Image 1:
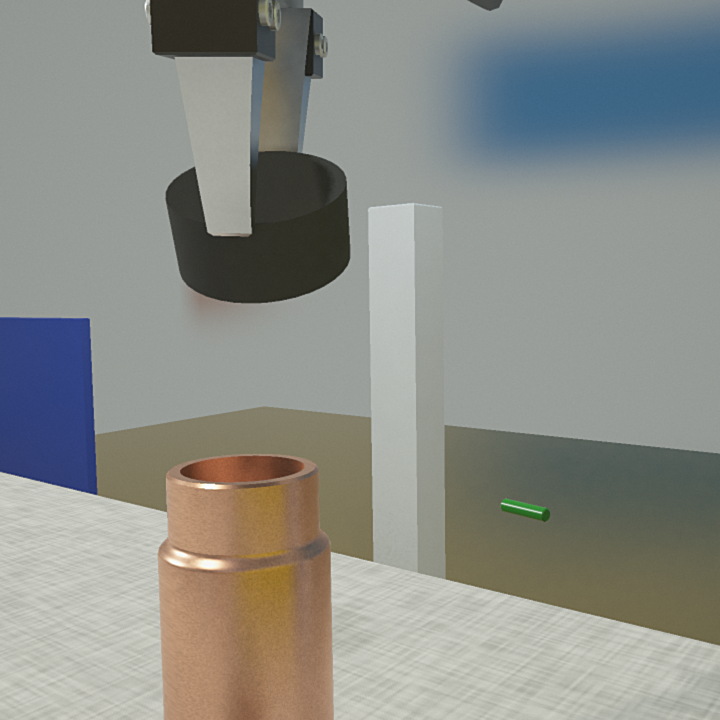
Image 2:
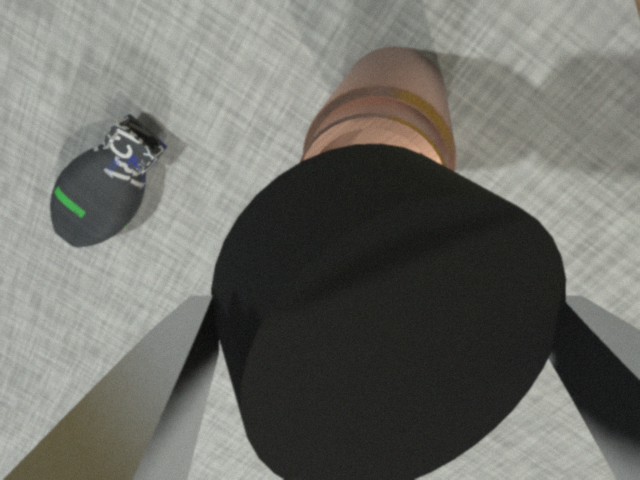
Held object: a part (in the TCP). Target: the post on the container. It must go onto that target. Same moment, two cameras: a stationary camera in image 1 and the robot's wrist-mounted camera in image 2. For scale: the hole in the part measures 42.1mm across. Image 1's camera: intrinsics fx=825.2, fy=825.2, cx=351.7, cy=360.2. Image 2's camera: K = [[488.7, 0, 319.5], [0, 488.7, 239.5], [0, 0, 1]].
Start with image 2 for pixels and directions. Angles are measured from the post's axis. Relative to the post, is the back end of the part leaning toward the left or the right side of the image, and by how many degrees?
Toward the right side, 30 degrees
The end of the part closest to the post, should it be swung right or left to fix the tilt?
It should be swung right.
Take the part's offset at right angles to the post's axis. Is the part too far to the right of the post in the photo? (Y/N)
Y
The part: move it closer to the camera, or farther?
Farther
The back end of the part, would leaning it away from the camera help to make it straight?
Yes
